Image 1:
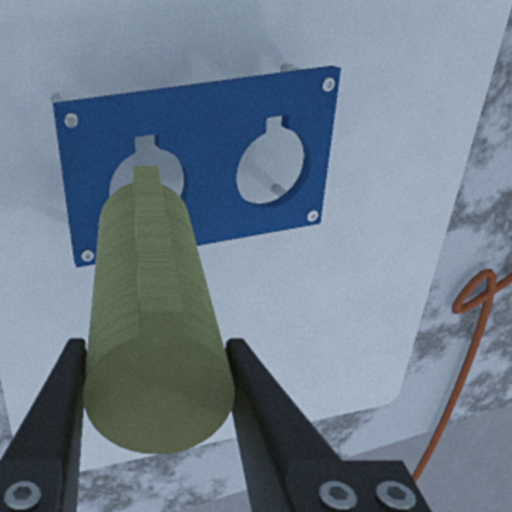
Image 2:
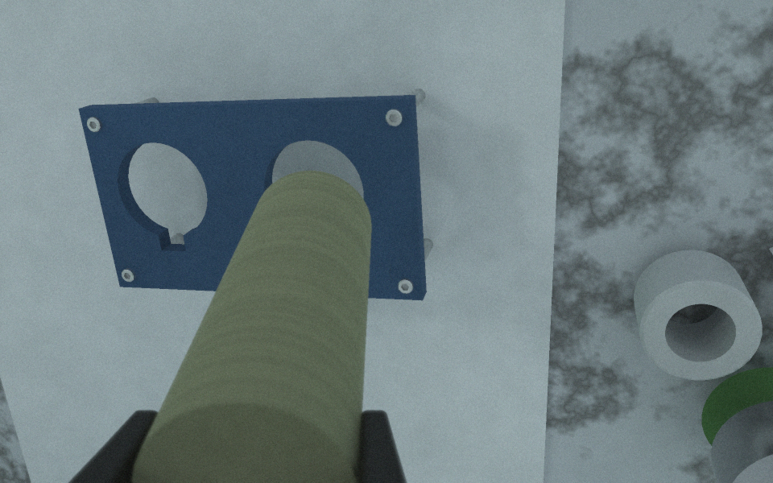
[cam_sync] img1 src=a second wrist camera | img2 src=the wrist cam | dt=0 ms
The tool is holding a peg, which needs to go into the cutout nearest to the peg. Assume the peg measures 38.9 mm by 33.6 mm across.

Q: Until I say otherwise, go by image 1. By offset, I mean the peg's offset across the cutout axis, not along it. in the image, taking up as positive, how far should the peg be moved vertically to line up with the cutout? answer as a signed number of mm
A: +0.9 mm
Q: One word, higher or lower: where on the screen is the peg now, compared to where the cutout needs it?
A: lower
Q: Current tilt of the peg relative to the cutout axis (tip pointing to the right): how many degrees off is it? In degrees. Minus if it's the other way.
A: 14
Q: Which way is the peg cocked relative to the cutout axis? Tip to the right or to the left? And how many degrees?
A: right, 14°
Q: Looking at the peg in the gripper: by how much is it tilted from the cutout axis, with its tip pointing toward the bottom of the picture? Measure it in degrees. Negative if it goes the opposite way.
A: 2
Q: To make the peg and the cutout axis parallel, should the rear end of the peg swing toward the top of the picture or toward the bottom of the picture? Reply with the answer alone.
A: down
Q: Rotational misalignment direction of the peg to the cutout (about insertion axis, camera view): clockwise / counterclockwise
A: clockwise
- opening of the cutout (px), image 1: [149, 190]
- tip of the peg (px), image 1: [144, 225]
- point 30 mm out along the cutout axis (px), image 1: [171, 217]
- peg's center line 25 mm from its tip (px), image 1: [146, 253]
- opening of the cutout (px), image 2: [313, 191]
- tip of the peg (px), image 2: [312, 226]
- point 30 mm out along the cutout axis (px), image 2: [278, 223]
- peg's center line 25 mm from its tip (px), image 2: [303, 264]
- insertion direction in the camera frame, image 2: [0.24, -0.37, 0.90]
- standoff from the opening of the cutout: 32.6 mm
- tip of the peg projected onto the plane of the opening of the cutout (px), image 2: [346, 191]
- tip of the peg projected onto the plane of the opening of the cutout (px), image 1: [123, 195]
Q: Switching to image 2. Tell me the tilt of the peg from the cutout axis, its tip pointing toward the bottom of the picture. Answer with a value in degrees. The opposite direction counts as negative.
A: -2
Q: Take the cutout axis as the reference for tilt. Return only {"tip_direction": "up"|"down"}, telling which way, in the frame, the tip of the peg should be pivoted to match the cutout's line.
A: {"tip_direction": "down"}
